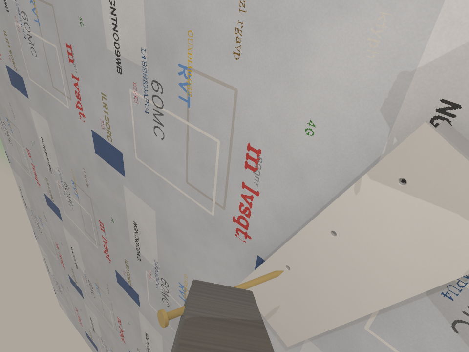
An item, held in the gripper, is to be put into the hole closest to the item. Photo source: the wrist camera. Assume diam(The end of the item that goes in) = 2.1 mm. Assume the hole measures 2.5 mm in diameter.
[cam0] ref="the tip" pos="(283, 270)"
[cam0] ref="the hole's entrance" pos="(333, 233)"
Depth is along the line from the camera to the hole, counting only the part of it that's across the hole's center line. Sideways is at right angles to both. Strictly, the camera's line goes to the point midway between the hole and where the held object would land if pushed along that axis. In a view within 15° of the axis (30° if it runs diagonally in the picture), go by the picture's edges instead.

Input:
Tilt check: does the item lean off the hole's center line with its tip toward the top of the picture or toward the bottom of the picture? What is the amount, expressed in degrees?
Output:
16° down
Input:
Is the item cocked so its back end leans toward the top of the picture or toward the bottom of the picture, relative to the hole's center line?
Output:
up
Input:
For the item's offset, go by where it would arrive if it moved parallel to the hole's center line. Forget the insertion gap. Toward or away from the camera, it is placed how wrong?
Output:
Too much toward the camera
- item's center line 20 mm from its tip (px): (237, 288)
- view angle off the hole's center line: 44°
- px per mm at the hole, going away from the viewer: 1.7
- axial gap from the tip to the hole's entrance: 34.8 mm
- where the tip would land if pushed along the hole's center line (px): (333, 223)
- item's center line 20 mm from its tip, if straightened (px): (245, 306)
